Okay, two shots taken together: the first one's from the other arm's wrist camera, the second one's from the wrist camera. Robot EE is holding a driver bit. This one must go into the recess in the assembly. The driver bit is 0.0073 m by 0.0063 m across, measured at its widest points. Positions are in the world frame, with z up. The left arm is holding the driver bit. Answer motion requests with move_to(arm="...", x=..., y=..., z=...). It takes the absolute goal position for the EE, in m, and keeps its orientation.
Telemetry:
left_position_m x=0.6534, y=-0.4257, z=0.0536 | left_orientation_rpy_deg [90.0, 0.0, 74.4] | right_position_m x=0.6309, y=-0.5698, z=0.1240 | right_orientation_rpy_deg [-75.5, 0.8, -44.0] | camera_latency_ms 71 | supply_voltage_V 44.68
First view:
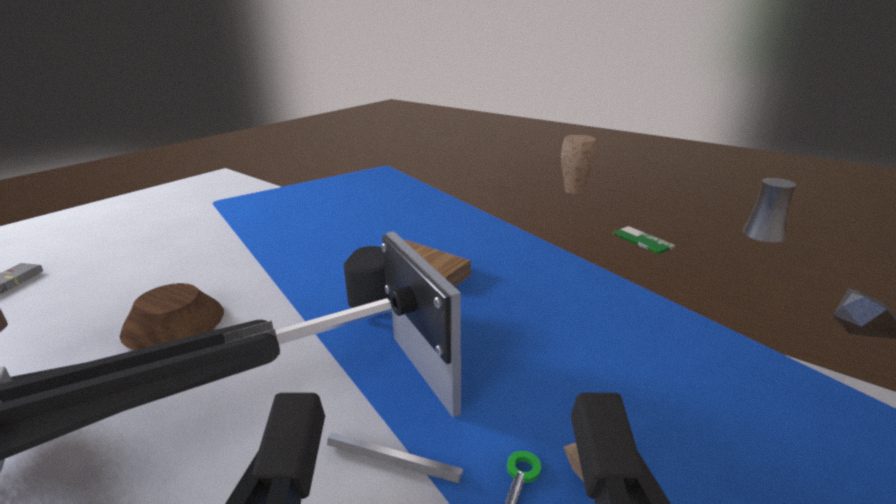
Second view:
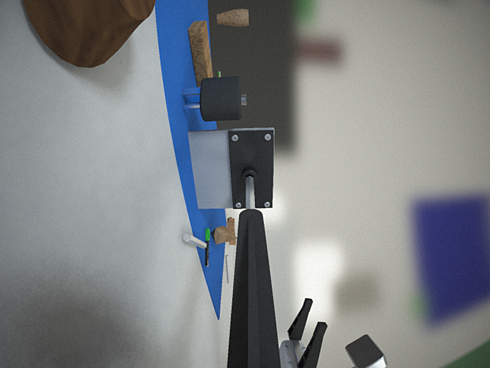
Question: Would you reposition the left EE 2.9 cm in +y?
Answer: move_to(arm="left", x=0.6534, y=-0.3967, z=0.0536)
